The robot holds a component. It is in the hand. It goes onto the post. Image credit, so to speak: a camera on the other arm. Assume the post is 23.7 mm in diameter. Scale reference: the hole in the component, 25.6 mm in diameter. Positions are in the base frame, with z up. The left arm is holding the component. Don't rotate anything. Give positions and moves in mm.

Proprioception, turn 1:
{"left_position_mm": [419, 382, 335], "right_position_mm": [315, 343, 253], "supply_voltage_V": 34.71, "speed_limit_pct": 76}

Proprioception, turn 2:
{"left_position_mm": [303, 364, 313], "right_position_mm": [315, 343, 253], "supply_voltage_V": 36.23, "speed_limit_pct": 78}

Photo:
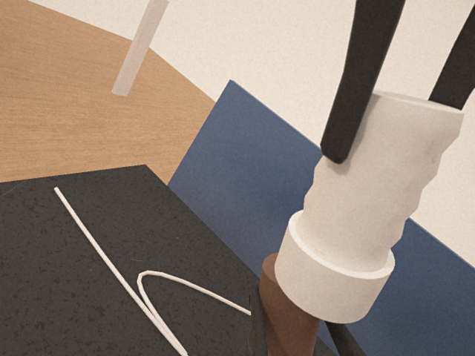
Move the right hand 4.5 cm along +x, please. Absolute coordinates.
[360, 343, 253]
